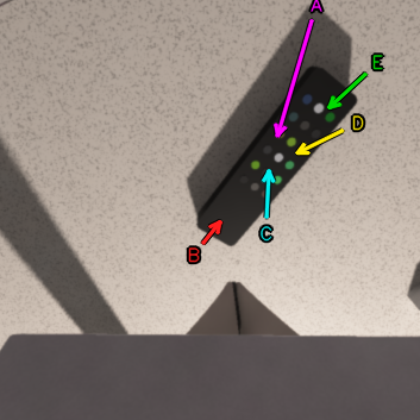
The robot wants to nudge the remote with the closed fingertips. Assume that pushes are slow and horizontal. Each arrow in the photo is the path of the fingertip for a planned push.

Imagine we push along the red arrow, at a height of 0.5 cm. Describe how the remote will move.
It slides along with almost no turn.
